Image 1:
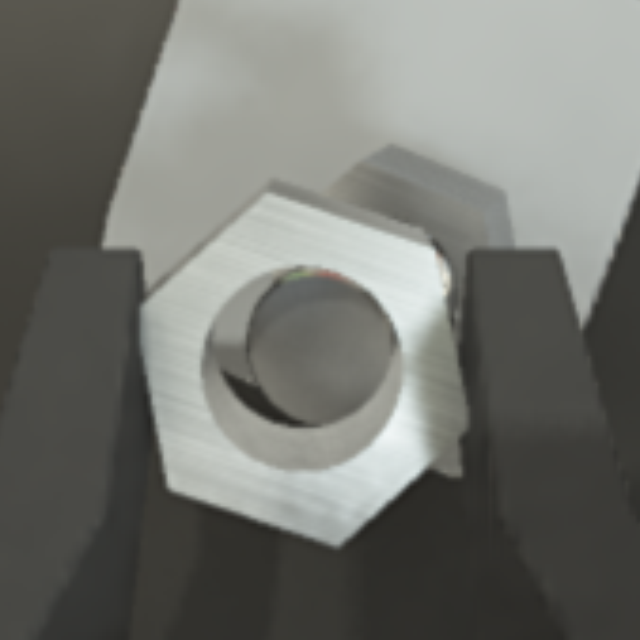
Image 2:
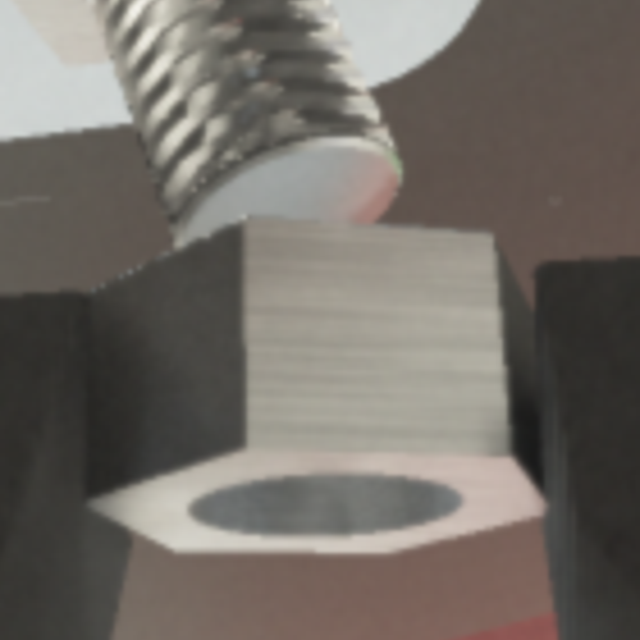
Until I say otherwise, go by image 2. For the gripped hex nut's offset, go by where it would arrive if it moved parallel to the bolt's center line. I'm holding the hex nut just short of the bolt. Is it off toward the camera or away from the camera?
It's off away from the camera.

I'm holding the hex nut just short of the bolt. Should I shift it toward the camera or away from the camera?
I should shift it toward the camera.

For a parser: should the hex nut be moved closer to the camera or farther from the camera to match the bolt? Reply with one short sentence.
It should be moved closer to the camera.

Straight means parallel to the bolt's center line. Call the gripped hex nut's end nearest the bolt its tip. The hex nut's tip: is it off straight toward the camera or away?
Toward, by 3.6°.

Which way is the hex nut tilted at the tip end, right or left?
Right
